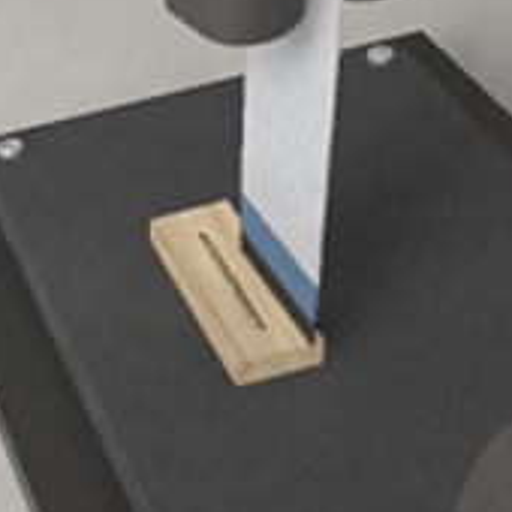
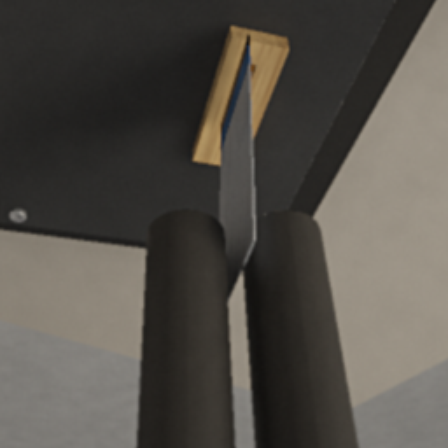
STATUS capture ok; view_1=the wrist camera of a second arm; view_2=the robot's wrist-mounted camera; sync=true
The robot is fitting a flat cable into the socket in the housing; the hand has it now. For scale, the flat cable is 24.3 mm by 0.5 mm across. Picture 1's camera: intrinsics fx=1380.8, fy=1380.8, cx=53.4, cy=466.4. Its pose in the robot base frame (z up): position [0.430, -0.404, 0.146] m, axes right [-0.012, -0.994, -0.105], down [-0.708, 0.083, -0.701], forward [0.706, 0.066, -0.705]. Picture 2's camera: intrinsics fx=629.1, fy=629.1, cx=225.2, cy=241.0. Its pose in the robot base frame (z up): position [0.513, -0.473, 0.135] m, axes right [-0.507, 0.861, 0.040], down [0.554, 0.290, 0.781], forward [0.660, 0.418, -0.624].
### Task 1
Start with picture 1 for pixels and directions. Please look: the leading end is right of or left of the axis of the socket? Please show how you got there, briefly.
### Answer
Leading end at [274, 295], socket at [231, 276]
Gap along the axis ≈ 1.8 mm
Pushed straight in, it lands at [274, 305]
Its miss has a component of 42.8 px right
Scale that way ≈ 7.03 px/mm
Offset = 42.8 / 7.03 = 6.1 mm
Final answer: right

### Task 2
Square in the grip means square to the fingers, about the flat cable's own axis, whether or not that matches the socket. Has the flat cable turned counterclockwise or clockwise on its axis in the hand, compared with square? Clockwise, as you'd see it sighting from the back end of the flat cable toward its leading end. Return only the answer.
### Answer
clockwise

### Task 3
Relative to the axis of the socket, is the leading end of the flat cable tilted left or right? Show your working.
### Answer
Leading end at [274, 295]
30 mm back along its center line: [286, 103]
If it were straight, that would be at [276, 107]
The difference has a component of 9.7 px right
At about 8.07 px/mm, that's 9.7 / 8.07 = 1.2 mm
Its back end leans asin(1.2 / 30) = 2° that way, so its leading end points left
Final answer: left

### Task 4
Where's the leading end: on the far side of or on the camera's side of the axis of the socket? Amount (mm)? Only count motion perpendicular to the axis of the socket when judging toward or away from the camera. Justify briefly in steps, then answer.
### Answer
Picture 1: leading end at [274, 295], socket at [231, 276]
Picture 2: leading end at [234, 82], socket at [237, 109]
Let g be the gap along the axis, d the offset away from picture 1's camera, and s the offset to the right in picture 1
s ≈ 6.1 mm
In picture 1 it looks -2.8 mm out along the axis: 0.79 g + 0.61 d - 0.01 s = -2.8
In picture 2 it looks -0.1 mm across the axis (right is positive): -0.66 d - 0.75 s = -0.1
Solving: g = 1.8 mm, d = -6.8 mm
Final answer: camera's side, 6.8 mm

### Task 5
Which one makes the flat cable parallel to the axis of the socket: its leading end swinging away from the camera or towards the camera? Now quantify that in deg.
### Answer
away, 1°

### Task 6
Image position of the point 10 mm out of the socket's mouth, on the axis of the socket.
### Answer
[230, 220]

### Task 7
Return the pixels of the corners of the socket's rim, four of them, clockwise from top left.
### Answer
[197, 231], [205, 229], [268, 326], [260, 328]

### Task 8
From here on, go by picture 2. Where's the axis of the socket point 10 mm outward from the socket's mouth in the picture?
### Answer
[239, 138]

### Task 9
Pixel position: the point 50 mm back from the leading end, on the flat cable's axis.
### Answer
[235, 265]

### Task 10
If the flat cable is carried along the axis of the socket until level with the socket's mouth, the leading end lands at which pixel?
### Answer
[234, 77]
